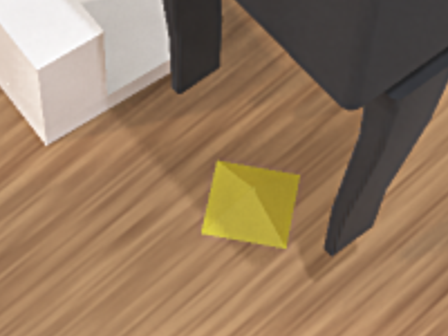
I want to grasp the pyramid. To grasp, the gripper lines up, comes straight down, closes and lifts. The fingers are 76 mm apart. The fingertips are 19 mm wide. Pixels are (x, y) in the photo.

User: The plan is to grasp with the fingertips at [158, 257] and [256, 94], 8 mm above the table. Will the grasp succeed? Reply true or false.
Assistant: false
